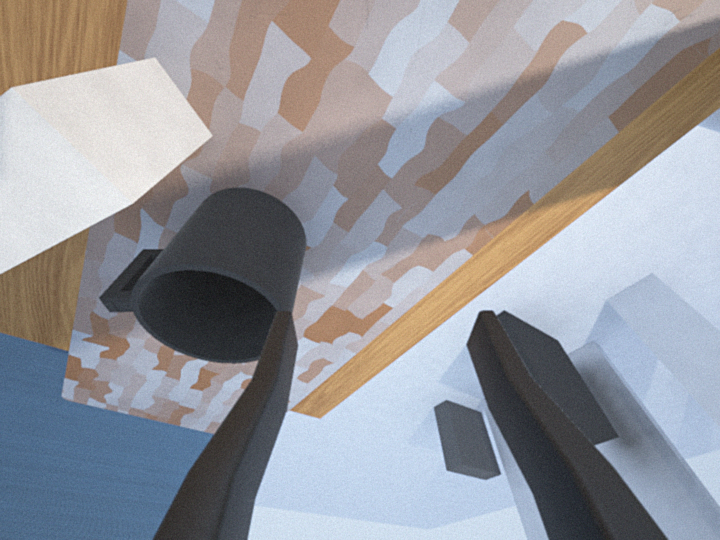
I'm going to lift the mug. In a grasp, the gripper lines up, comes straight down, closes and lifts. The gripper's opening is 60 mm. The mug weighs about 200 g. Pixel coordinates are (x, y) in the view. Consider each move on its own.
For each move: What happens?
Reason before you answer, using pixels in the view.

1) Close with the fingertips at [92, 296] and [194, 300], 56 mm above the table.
Way in: clear.
The fingers overlap it by 25 mm from their tips.
Width at the pads: 35 mm
Once gripped, the pads press on it head-on.
Weight: about 200 g
Center of mass: [229, 267], 41 mm horizontally from the middle of where it's gripped
The pads can hold that.
Answer: It's held firmly, and lifts cleanly.

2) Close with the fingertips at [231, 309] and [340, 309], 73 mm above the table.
Way in: clear.
The fingers overlap it by 7 mm from their tips.
Width at the pads: 4 mm
Once gripped, the pads press on it about 5° from head-on.
Weight: about 200 g
Center of mass: [229, 267], 44 mm horizontally from the middle of where it's gripped
The pads can hold that.
Answer: It's held firmly, and lifts cleanly.
